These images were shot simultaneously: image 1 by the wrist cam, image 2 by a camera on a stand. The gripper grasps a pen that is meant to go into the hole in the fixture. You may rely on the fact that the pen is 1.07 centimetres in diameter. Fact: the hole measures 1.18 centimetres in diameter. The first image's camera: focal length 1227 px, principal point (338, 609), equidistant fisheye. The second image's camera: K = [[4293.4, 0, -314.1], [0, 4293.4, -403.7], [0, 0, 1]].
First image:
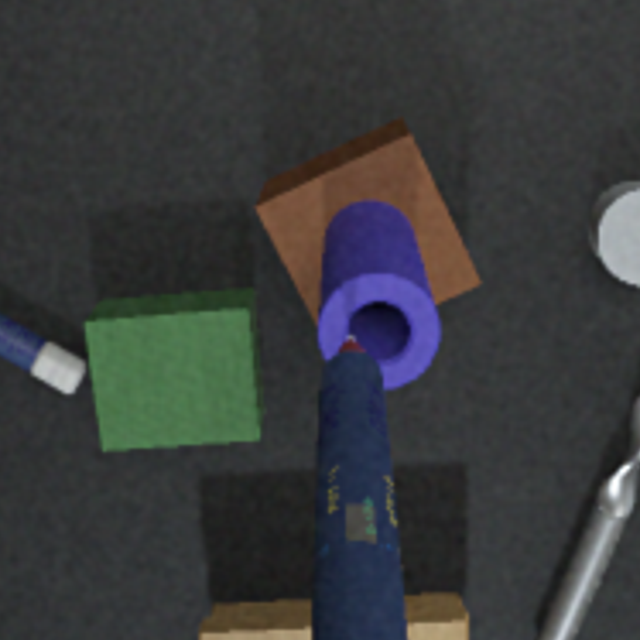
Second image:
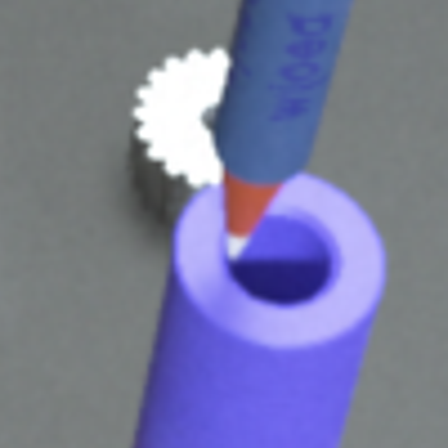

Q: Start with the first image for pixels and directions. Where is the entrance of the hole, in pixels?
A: (379, 332)

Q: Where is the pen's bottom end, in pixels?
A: (349, 337)

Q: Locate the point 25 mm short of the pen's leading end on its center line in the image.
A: (351, 385)

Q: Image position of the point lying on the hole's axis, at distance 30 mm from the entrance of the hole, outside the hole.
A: (384, 383)

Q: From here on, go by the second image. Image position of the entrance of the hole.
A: (279, 255)

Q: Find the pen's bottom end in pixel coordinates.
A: (232, 252)

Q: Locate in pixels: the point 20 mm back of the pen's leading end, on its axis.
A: (257, 154)

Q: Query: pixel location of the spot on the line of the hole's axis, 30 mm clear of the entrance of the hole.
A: (317, 95)

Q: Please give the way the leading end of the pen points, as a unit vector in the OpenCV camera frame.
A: [-0.03, 0.64, 0.77]

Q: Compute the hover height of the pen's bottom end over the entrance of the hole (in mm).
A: 1.5

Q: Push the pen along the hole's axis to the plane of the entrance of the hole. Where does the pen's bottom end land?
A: (230, 260)

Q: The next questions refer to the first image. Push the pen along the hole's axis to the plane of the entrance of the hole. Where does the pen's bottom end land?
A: (349, 335)

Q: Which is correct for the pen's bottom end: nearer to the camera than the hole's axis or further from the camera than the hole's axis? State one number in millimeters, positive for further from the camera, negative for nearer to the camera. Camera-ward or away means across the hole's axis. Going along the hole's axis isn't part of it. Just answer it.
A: +0.2

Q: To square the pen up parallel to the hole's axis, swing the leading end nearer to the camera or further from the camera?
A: Further

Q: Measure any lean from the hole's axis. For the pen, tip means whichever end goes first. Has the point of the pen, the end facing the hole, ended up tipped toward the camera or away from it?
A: Toward the camera

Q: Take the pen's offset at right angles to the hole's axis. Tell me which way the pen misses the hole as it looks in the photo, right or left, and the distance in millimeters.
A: Left, 5.4 millimeters
